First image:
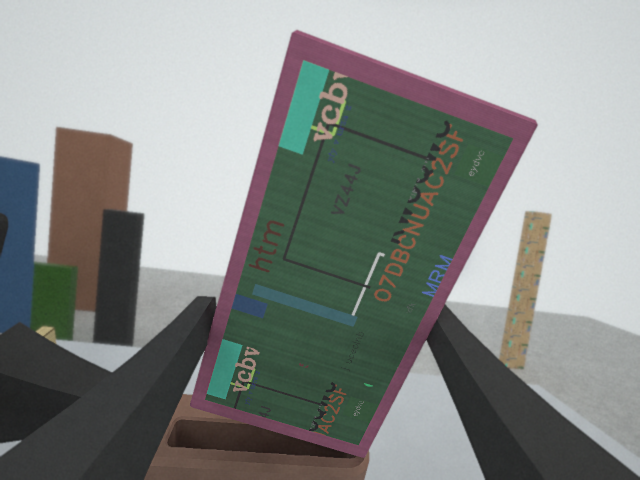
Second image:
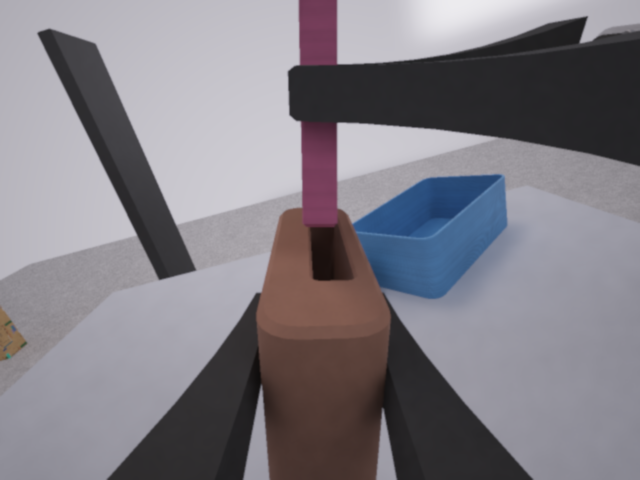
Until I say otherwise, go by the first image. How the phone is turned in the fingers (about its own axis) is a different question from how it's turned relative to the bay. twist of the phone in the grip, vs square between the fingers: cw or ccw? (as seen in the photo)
cw
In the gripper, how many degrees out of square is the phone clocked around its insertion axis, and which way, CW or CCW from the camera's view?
2° CW
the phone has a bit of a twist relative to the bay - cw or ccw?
cw
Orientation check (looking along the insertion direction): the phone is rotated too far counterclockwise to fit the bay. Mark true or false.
False
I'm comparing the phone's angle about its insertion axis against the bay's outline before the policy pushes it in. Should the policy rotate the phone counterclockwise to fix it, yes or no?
Yes.
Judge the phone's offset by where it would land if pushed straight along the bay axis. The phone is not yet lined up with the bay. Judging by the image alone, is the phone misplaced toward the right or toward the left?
Toward the right
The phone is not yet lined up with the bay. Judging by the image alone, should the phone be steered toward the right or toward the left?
Toward the left
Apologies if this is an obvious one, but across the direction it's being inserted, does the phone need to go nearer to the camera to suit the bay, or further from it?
nearer
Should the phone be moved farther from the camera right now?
No
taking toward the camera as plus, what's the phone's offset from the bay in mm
-0.6 mm
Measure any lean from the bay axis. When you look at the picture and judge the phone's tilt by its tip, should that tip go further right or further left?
The tip should go further right.
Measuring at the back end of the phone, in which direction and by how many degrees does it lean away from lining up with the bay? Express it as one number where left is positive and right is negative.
-11°
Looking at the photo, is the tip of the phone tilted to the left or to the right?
To the left.
